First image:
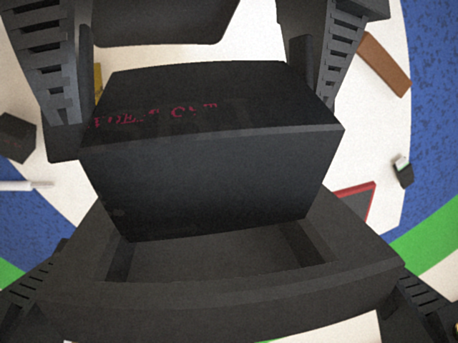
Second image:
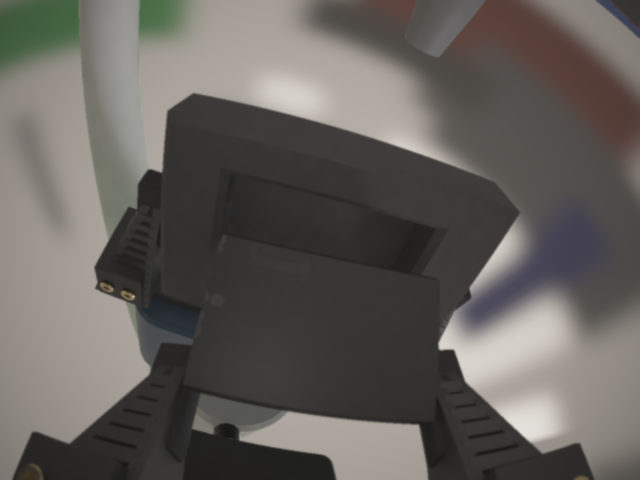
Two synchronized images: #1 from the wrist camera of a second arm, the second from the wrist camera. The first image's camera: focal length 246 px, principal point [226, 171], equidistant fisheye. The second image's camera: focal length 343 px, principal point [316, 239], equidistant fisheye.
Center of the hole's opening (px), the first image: [211, 225]
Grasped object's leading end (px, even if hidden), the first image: [209, 187]
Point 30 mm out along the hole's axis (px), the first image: [206, 111]
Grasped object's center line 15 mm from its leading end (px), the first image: [208, 143]
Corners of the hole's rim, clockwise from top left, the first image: [133, 199], [279, 190], [328, 256], [101, 275]
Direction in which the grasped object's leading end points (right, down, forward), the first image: [-0.03, 0.68, 0.73]
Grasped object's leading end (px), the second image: [322, 282]
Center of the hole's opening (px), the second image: [317, 266]
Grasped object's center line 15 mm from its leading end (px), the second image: [312, 347]
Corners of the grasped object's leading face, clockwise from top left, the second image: [227, 233], [435, 278], [386, 314], [233, 283]
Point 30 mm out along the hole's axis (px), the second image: [315, 368]
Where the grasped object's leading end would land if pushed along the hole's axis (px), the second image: [322, 255]
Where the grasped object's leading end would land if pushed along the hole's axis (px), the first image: [210, 218]
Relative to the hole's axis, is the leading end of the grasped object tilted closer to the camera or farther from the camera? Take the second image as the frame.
Closer
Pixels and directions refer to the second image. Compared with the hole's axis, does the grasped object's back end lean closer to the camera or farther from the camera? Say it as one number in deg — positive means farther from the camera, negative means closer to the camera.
25
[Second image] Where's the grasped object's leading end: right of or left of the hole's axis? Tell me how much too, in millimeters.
1 mm right
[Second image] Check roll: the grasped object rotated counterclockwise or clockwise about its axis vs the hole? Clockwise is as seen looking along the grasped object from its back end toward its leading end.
Counterclockwise
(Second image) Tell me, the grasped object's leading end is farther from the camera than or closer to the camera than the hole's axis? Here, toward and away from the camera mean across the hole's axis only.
Closer
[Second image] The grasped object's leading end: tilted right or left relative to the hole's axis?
Right
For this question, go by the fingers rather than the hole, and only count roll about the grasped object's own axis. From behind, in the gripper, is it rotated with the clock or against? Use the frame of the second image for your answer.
with
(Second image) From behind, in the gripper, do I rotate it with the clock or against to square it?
against
